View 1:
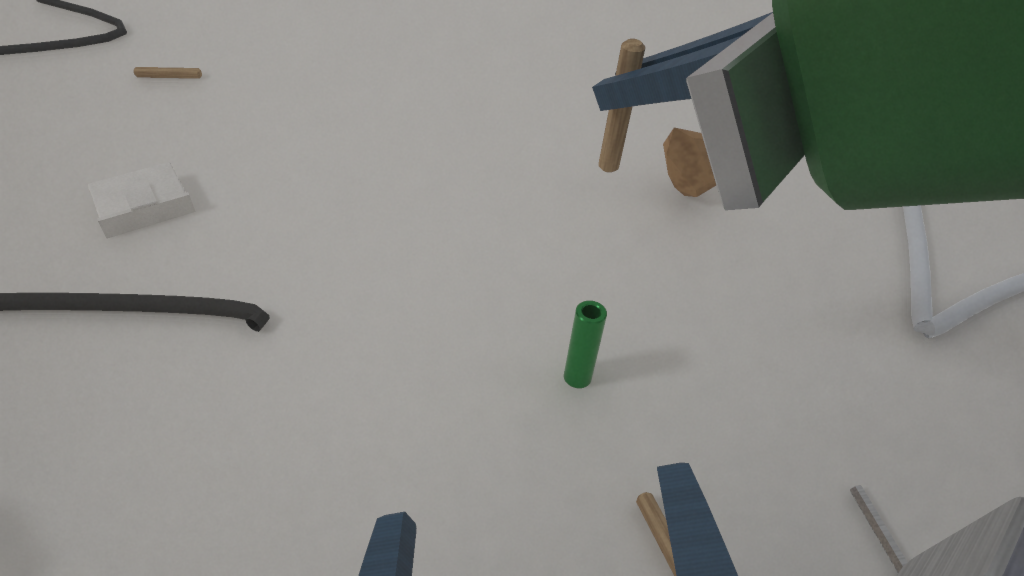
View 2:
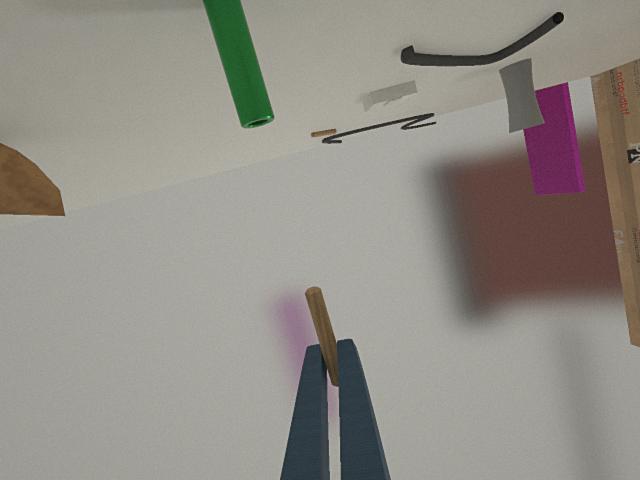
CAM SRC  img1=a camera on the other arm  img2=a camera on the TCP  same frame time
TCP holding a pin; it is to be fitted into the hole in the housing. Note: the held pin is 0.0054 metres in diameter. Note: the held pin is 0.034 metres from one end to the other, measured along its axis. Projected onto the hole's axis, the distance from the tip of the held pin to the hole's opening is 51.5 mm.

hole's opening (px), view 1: (591, 311)
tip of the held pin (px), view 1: (608, 168)
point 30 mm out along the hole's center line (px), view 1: (607, 237)
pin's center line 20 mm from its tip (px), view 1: (622, 98)
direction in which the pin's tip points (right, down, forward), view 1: [-0.06, 0.69, 0.72]
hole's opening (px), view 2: (258, 123)
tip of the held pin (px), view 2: (312, 288)
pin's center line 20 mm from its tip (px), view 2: (328, 346)
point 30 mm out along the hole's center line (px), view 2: (288, 224)
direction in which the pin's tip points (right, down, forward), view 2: [-0.27, -0.95, -0.14]
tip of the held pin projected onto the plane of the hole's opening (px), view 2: (263, 124)
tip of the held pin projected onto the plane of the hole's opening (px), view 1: (581, 305)
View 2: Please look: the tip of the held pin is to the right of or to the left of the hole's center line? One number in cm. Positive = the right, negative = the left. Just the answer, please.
0.13
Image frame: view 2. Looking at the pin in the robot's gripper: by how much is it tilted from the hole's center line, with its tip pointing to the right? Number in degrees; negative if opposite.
0
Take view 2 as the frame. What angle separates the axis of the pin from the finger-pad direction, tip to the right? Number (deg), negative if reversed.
0
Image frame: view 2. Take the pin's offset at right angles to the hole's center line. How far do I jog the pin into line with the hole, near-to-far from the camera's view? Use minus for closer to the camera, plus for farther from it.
-3.4 mm
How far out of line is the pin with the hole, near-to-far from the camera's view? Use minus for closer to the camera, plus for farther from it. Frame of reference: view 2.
+3.4 mm
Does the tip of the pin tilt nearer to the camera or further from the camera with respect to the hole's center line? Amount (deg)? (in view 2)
1° further
